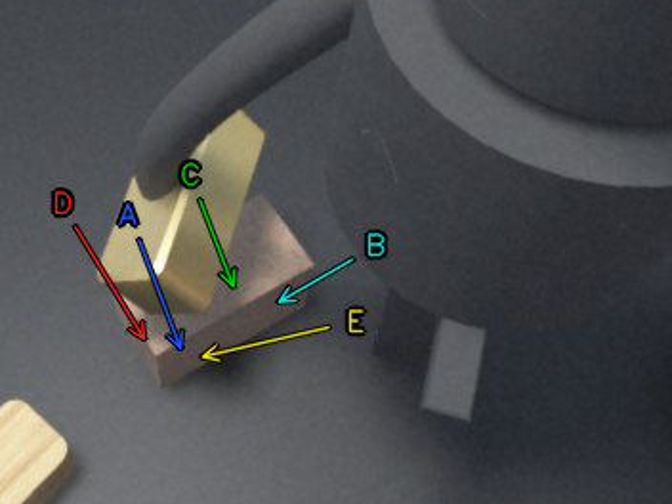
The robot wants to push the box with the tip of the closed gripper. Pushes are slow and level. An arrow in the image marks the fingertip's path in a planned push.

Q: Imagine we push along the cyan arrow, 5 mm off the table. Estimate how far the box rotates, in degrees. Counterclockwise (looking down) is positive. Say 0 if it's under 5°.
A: -9
